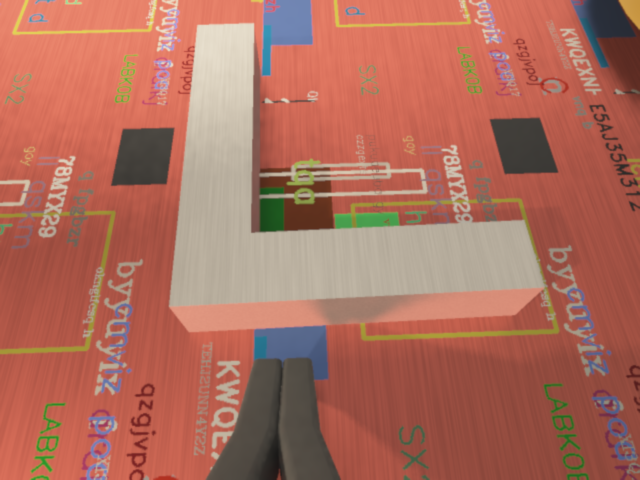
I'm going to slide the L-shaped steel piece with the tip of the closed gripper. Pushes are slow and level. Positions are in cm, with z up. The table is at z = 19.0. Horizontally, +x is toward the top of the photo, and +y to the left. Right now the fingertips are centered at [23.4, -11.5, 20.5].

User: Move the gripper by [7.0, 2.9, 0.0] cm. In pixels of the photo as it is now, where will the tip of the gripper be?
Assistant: [214, 193]

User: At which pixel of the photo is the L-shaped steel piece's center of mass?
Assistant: [287, 205]

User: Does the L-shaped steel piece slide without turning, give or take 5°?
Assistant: No
